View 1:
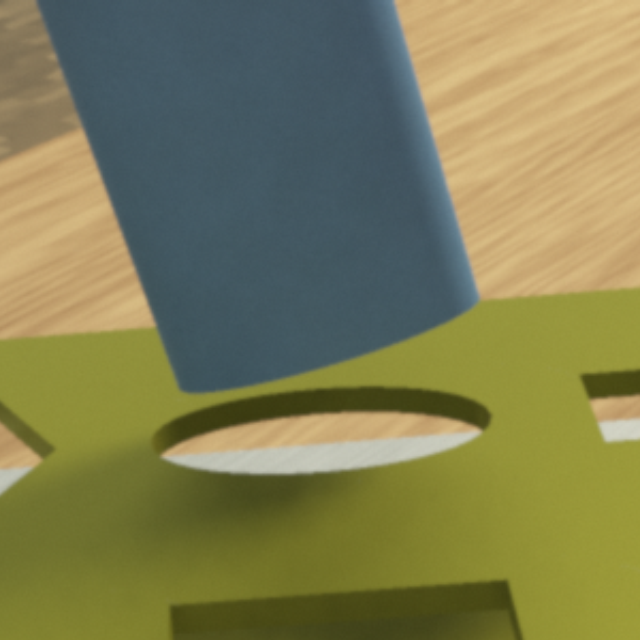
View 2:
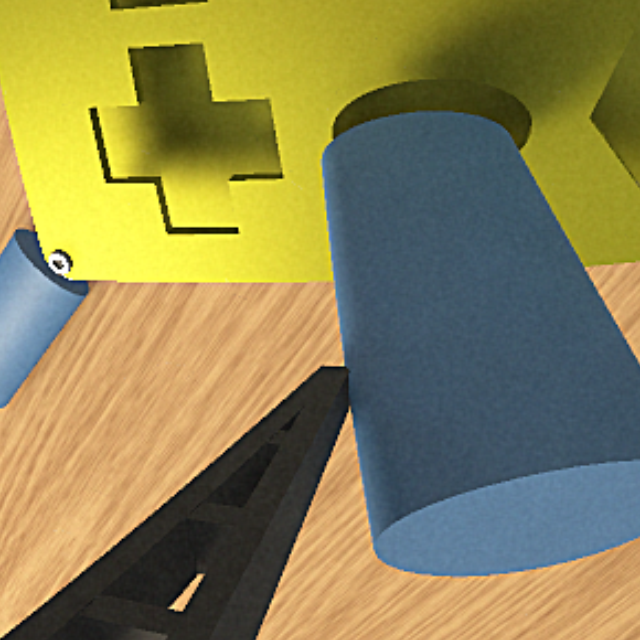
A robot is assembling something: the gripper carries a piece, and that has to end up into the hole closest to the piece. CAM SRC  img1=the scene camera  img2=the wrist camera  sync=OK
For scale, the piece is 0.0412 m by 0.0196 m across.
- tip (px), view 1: [326, 343]
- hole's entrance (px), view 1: [320, 428]
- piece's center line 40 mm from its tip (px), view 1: [227, 41]
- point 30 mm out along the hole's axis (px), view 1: [306, 213]
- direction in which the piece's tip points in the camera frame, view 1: [0.32, 0.86, 0.40]
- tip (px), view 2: [418, 153]
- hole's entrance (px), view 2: [430, 130]
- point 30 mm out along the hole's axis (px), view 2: [415, 183]
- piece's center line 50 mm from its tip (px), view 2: [464, 293]
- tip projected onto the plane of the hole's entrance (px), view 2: [424, 134]
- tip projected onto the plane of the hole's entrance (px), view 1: [331, 424]

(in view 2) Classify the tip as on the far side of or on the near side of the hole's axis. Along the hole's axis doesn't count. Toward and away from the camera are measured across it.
far side

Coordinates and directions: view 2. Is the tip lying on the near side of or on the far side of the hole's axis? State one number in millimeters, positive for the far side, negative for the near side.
1.4

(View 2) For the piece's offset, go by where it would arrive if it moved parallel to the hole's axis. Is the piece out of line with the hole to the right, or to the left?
left

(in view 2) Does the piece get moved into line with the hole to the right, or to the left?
right

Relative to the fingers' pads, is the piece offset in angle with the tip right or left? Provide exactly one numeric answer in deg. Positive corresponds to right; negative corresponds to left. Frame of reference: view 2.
-15

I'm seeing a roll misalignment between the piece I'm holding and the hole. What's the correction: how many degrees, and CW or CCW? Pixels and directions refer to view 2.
5° CCW

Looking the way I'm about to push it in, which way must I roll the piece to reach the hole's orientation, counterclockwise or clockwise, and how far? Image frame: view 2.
Counterclockwise, 5°.

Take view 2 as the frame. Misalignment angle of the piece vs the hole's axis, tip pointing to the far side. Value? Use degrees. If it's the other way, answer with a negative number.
-2

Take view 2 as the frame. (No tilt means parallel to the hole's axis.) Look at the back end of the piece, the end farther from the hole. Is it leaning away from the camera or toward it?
Away

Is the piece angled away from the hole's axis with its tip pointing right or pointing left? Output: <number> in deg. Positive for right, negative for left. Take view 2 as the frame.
-16

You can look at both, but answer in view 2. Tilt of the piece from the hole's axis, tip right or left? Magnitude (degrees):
left, 16 degrees

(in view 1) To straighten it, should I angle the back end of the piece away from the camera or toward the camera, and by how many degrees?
Toward the camera, 7 degrees

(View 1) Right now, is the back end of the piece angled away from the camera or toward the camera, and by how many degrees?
Away from the camera, 7 degrees
